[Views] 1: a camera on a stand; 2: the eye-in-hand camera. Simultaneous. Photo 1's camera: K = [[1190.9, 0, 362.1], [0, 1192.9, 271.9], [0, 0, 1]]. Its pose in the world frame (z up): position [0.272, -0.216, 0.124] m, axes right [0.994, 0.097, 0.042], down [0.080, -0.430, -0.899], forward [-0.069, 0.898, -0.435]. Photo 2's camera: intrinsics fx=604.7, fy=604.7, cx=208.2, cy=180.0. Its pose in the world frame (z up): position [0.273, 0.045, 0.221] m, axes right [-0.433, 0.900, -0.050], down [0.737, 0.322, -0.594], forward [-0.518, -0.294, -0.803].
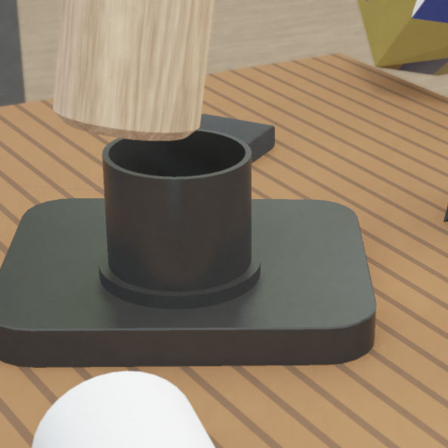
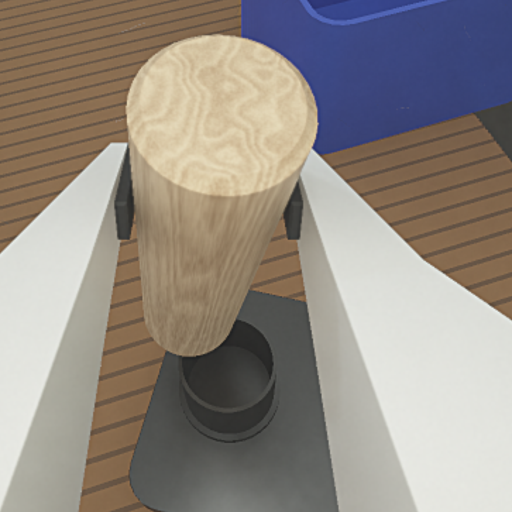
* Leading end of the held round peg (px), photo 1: [126, 126]
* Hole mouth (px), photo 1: [177, 152]
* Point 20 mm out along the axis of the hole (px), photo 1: [174, 58]
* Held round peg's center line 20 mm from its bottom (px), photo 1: [136, 22]
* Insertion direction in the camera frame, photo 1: [-0.04, 0.90, 0.44]
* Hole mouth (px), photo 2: [227, 361]
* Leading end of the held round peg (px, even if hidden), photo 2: [189, 311]
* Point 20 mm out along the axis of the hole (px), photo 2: [225, 336]
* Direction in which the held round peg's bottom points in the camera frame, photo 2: [-0.07, 0.46, 0.89]
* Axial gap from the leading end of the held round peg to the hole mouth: 10 mm
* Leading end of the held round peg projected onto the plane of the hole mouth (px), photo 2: [191, 324]
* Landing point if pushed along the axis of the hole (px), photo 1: [128, 176]
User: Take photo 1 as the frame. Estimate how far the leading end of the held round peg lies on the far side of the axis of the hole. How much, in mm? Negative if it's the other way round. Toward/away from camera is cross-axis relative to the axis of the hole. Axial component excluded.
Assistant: -13
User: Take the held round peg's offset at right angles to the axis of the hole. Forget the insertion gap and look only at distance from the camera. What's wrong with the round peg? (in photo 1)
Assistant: Too close to the camera.
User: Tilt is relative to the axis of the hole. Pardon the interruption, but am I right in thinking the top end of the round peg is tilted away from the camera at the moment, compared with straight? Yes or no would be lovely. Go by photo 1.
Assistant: Yes
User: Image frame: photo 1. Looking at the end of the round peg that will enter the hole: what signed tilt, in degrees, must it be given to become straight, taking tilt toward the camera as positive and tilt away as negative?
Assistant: -9°
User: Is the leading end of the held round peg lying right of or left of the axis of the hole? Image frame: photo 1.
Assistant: Left
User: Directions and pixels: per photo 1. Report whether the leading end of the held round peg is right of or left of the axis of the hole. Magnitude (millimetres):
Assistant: Left, 10 mm
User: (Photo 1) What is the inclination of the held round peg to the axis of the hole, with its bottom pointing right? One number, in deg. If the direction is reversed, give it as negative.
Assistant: -8
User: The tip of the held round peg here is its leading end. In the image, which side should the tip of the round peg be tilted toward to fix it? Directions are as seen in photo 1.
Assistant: Right
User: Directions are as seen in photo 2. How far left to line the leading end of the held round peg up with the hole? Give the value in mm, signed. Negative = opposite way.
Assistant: -10
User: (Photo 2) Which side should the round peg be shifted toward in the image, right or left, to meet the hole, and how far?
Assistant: Right, 10 mm
